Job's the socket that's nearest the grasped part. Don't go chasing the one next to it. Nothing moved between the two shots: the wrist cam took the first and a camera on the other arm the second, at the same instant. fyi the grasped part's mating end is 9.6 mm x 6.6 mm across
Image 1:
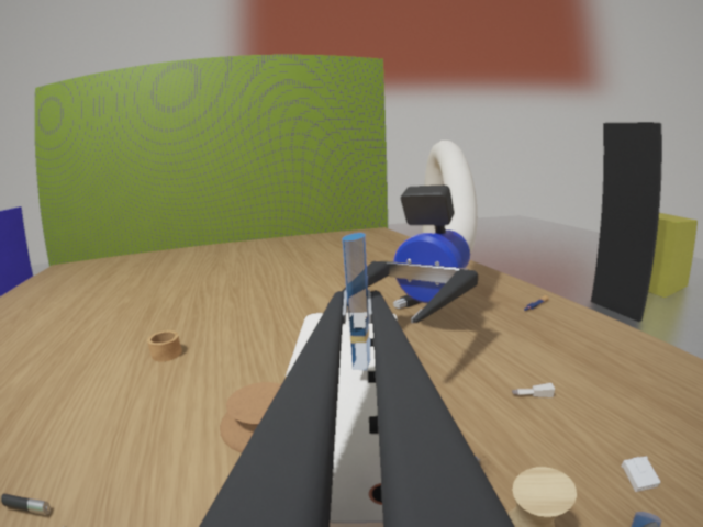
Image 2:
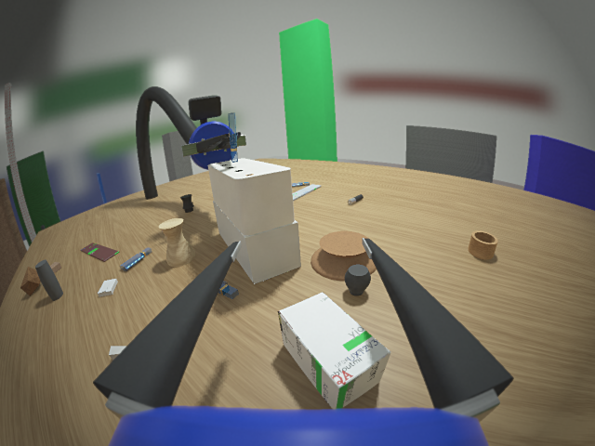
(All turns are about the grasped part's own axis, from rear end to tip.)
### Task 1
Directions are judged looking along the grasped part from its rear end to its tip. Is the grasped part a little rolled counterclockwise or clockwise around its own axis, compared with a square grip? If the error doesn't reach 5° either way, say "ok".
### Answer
clockwise
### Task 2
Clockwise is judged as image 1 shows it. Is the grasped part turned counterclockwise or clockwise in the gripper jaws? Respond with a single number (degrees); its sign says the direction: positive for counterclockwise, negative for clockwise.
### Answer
-11
